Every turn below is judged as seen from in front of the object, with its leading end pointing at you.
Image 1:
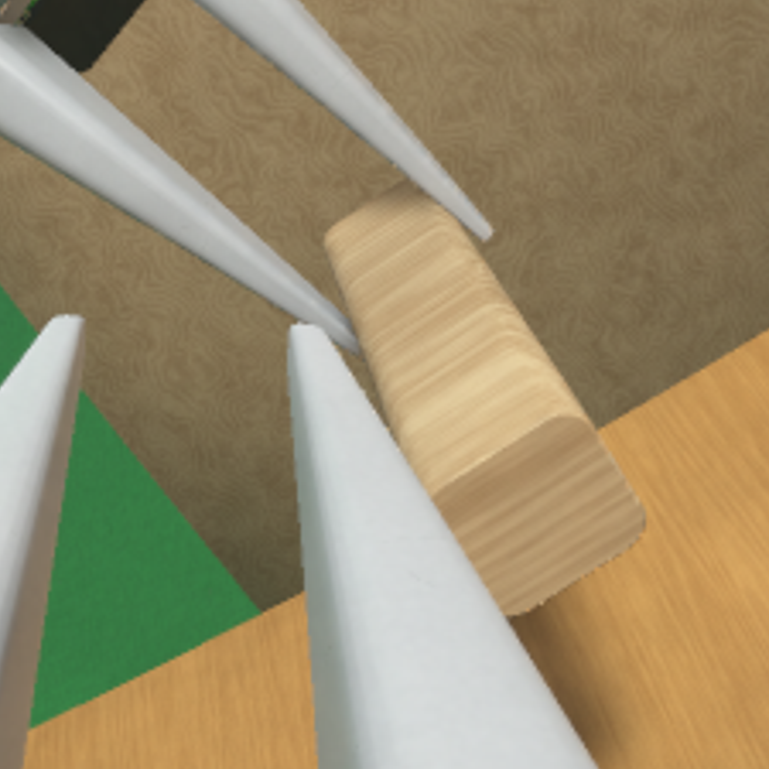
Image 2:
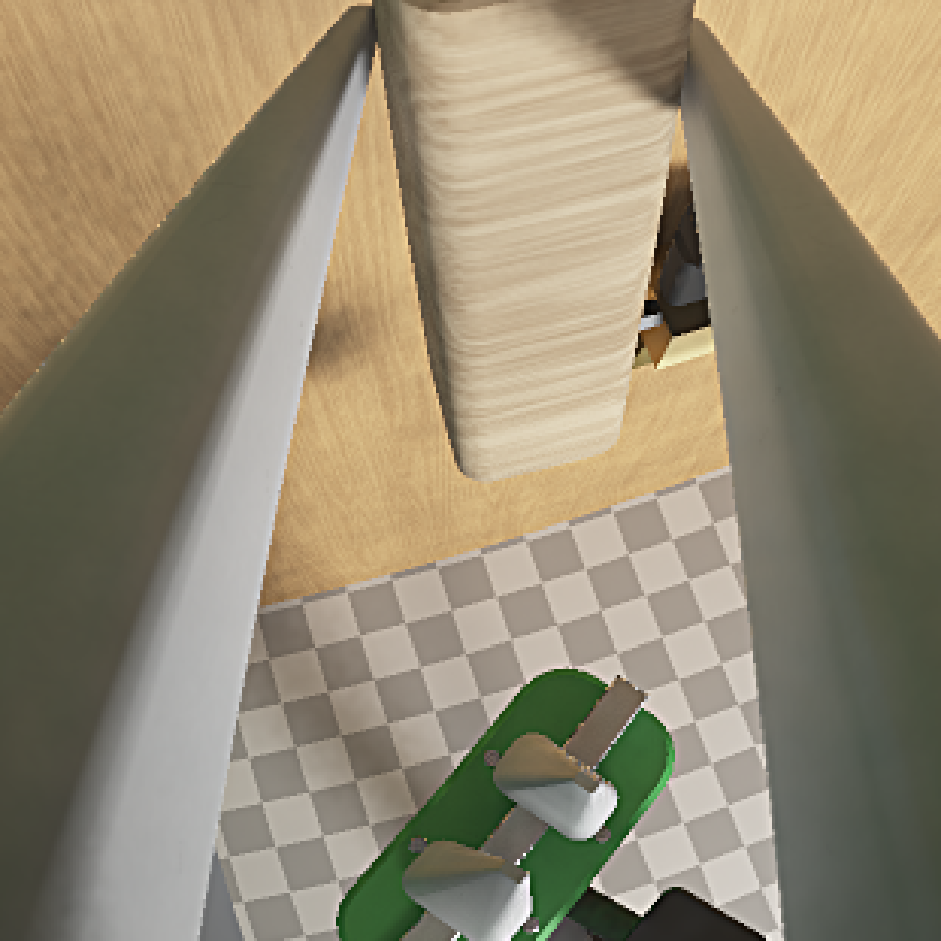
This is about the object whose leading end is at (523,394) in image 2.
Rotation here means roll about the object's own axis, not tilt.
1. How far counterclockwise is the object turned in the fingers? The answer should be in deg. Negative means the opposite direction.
-17
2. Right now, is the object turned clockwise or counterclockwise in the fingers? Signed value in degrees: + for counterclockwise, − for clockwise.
-17
